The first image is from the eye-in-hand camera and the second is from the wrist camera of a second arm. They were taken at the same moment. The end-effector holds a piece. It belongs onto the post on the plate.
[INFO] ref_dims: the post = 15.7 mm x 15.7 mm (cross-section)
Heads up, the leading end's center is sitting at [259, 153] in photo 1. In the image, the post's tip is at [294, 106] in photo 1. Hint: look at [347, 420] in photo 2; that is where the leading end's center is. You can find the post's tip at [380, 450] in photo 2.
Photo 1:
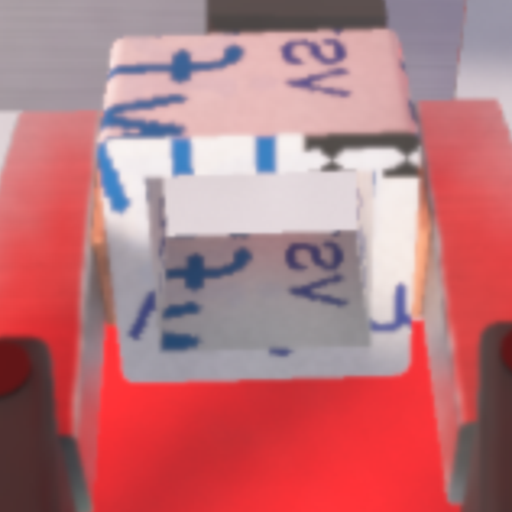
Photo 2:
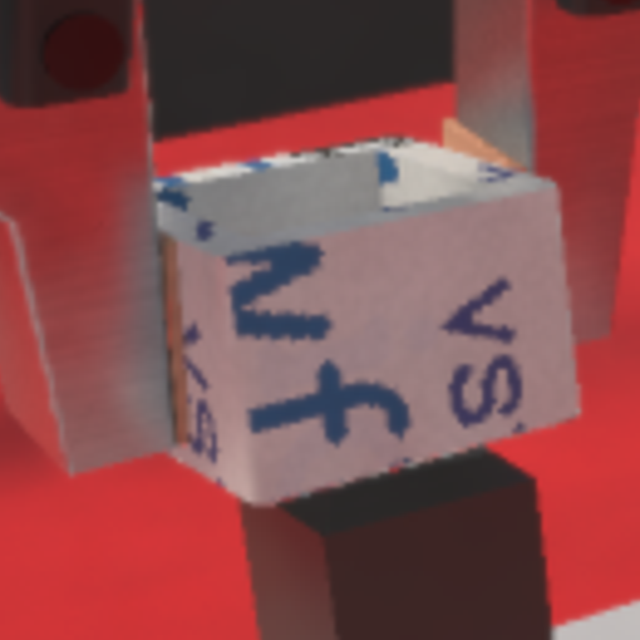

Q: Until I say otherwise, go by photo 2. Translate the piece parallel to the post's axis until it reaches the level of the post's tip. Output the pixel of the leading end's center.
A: [353, 470]
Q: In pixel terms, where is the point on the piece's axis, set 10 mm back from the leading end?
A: [327, 278]
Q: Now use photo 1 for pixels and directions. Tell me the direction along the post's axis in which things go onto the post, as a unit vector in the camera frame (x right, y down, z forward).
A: [-0.02, -0.60, 0.80]
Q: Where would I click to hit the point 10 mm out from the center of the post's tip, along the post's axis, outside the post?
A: [298, 169]
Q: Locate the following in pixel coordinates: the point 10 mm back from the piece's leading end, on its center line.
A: [261, 219]
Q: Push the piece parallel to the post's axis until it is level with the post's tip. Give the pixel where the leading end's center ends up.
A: [258, 131]
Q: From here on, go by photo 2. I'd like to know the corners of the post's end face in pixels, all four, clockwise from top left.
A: [268, 449], [422, 411], [494, 451], [335, 493]
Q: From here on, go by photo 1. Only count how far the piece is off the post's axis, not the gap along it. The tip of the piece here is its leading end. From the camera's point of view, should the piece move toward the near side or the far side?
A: Toward the near side.
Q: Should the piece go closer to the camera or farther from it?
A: Closer
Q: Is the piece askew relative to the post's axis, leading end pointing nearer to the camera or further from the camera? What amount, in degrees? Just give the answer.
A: 0.0°
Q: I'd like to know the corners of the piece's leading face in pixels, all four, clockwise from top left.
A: [111, 36], [399, 27], [390, 257], [134, 265]
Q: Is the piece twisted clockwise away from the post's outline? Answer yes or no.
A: No
